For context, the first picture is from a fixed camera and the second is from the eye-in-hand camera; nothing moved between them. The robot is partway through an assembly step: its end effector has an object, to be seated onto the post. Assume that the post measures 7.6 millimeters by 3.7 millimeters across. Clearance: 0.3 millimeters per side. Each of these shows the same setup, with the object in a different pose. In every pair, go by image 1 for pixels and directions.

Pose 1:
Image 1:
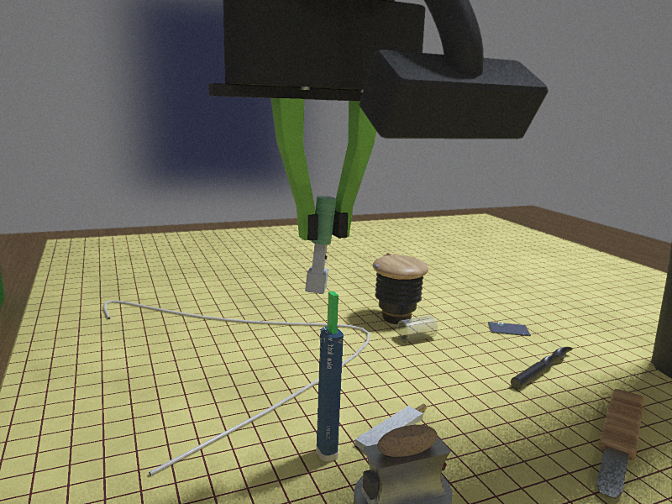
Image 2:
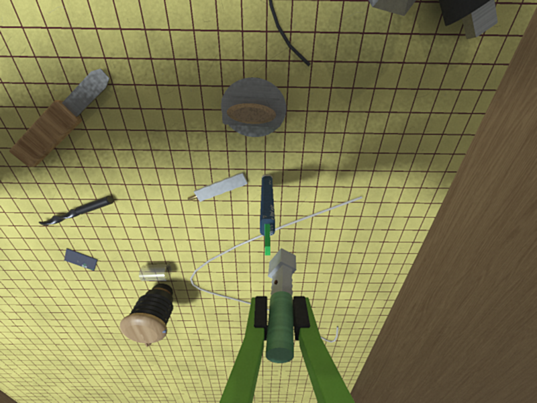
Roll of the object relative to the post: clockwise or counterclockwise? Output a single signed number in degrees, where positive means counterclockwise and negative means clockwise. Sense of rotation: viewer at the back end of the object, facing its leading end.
-30.2
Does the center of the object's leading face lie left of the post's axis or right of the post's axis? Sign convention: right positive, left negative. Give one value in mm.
-10.6
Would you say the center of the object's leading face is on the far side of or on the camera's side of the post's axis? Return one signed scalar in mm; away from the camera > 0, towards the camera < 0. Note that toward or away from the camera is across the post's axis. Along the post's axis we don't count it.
0.7
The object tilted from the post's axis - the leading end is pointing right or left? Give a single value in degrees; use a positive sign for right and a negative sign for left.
-4.6
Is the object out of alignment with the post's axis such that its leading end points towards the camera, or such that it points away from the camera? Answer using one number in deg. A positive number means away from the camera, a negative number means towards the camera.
-2.1
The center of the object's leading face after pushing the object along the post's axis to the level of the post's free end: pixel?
[315, 292]

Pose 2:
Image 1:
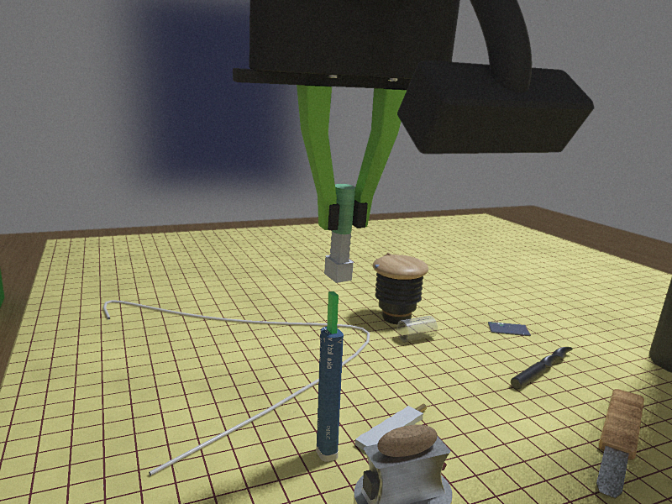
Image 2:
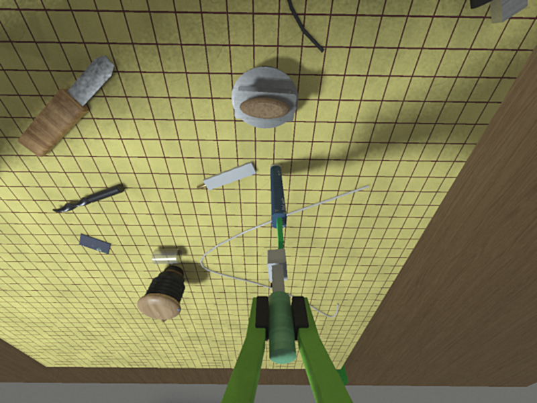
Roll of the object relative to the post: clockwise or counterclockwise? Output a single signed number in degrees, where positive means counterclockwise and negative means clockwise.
5.5
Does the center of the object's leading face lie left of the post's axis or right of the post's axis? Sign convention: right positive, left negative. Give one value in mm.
2.3
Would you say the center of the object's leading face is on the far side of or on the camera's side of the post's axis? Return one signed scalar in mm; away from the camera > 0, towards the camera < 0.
2.3
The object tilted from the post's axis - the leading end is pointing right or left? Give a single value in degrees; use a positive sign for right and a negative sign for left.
-1.8
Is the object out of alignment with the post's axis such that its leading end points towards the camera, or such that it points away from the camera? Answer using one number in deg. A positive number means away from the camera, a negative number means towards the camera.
4.3
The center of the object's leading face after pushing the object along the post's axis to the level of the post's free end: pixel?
[337, 292]

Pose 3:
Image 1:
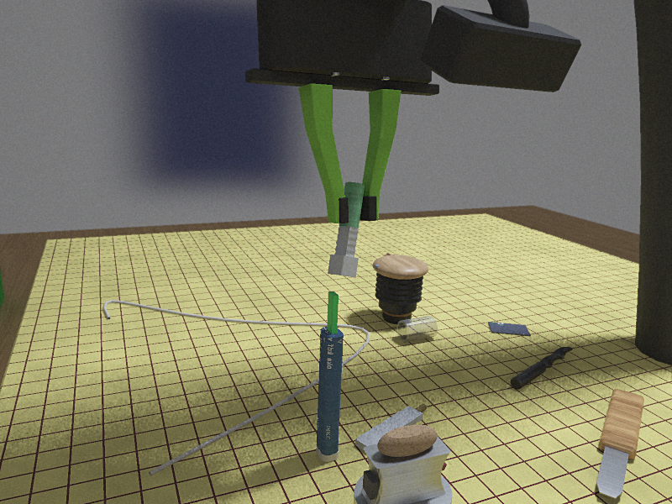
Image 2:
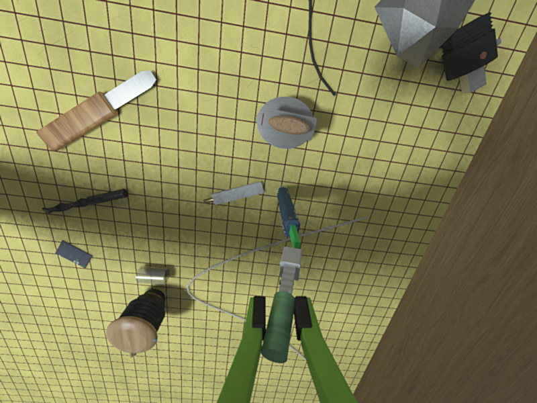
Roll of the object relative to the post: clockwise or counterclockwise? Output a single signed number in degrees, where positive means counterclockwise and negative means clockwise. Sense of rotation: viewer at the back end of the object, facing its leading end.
7.4
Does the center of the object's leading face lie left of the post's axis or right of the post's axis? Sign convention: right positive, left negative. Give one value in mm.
4.4
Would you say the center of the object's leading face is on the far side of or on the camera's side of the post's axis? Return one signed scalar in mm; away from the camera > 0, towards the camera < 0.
1.9
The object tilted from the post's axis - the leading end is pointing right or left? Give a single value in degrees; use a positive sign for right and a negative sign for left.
-5.9
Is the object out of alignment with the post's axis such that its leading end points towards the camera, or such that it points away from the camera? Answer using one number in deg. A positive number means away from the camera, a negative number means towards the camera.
-18.9
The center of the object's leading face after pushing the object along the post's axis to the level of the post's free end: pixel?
[340, 292]

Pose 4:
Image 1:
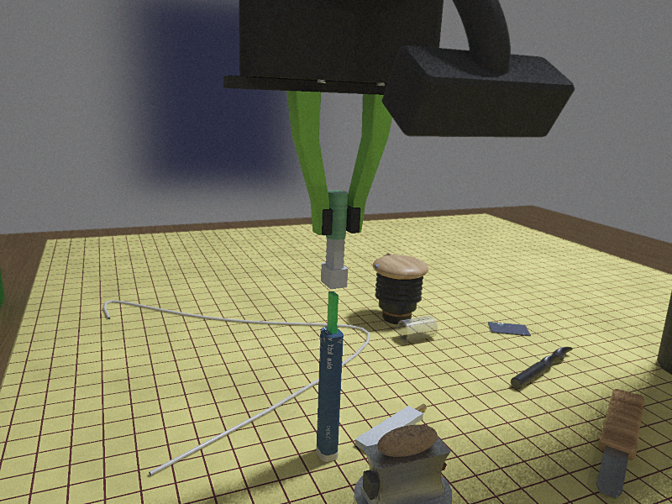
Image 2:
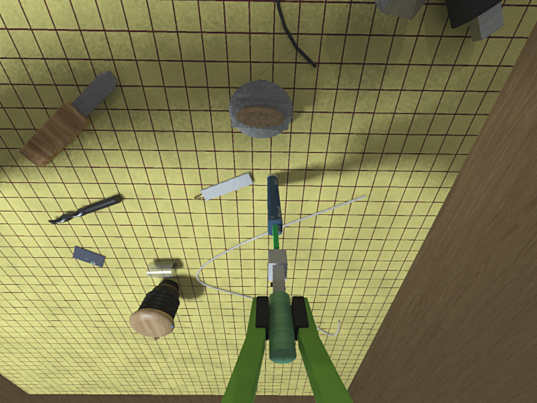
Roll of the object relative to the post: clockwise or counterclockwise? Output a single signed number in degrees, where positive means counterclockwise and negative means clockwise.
0.0
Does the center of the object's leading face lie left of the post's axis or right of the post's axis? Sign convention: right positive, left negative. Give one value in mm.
0.0
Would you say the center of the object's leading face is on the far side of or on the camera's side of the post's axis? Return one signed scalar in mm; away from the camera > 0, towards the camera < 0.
0.0
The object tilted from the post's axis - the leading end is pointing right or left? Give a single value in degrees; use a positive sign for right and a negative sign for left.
0.0
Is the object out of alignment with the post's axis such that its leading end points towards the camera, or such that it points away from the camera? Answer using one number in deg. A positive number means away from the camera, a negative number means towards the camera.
0.0
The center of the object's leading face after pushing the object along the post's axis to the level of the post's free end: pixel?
[333, 293]

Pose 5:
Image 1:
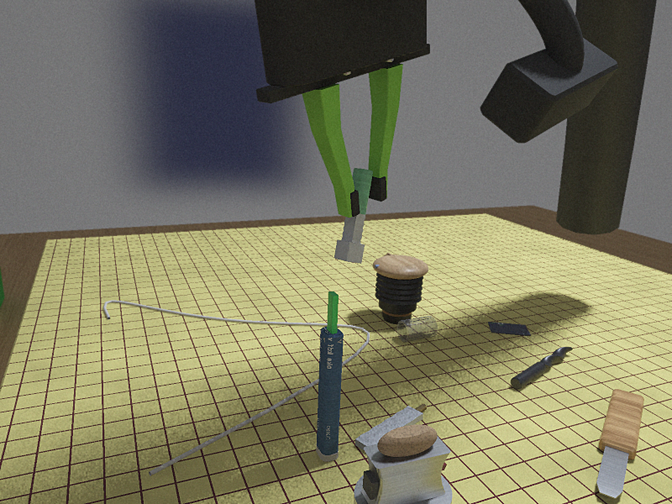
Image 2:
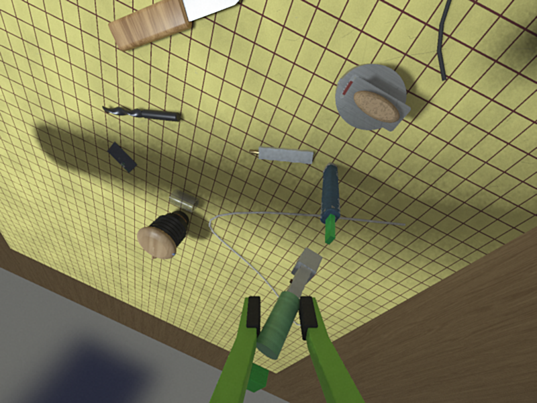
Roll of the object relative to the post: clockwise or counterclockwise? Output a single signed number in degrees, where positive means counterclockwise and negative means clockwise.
5.6
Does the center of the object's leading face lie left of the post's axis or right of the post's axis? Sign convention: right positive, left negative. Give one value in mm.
7.6
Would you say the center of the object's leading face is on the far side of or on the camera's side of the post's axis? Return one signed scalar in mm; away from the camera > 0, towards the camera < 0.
9.0
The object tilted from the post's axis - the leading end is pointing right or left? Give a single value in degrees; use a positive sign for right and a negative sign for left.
-7.3
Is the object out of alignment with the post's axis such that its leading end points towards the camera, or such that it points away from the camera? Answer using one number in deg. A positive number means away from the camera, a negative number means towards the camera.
-13.8
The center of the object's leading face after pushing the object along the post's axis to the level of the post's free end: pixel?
[346, 288]

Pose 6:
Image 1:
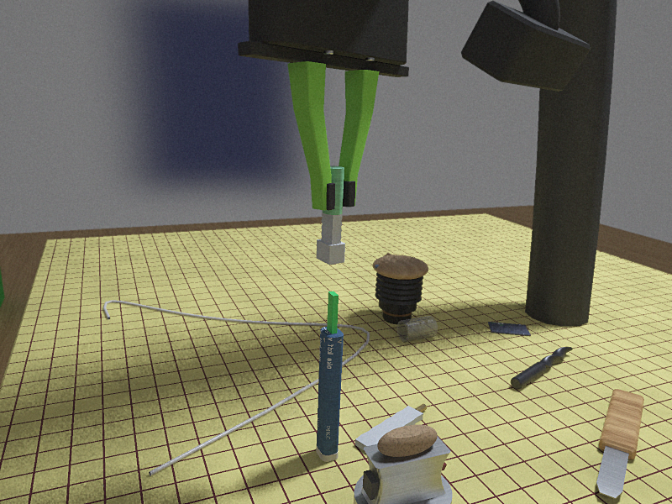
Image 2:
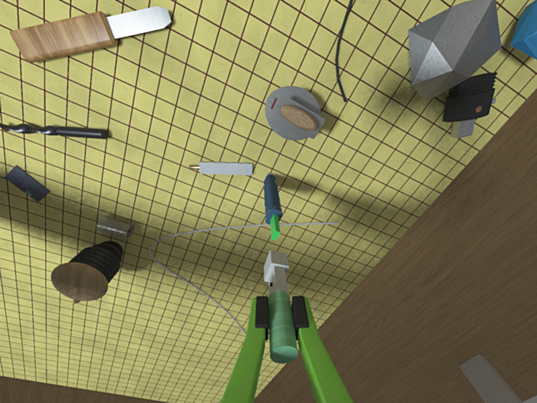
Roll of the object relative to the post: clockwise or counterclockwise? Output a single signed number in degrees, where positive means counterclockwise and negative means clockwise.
8.7
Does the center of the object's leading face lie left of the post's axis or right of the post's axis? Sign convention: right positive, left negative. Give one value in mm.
-2.7
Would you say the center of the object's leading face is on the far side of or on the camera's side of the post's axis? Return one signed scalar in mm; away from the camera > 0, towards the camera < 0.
4.7
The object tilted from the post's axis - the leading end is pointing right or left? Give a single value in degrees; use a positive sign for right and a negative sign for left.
0.0
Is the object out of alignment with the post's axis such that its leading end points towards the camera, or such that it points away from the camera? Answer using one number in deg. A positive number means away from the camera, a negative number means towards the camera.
0.0
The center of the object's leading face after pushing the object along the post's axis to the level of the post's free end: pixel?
[329, 290]
